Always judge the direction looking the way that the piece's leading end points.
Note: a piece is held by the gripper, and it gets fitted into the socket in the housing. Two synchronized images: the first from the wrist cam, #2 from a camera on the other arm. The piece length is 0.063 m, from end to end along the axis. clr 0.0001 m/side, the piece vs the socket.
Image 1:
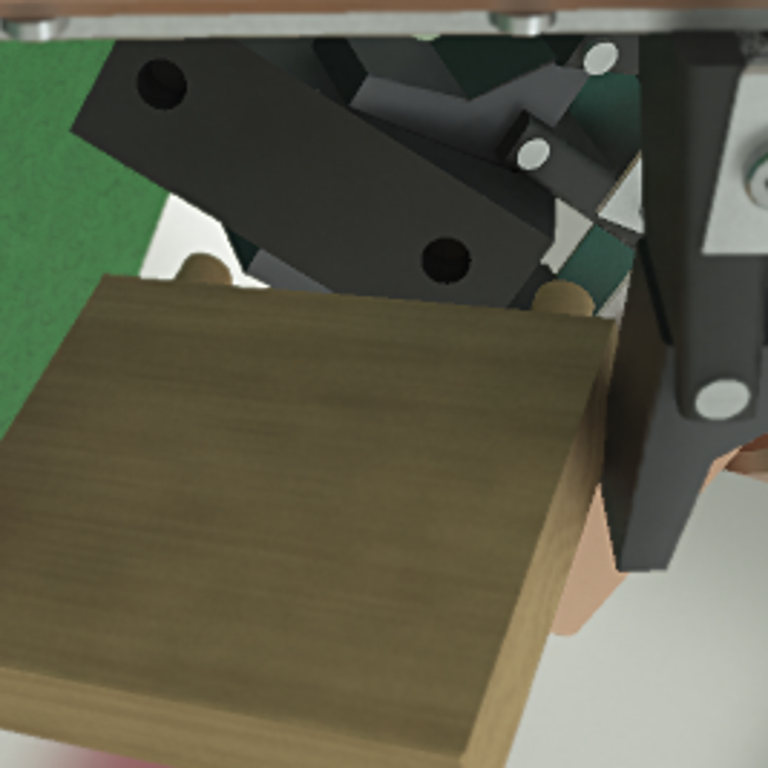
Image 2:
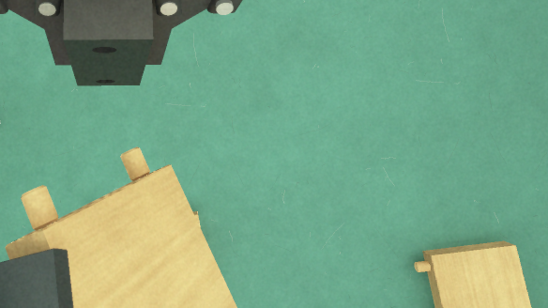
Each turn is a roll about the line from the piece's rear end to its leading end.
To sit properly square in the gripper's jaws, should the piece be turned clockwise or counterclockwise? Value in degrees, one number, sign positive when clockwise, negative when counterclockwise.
13

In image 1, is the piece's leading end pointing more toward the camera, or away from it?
Away
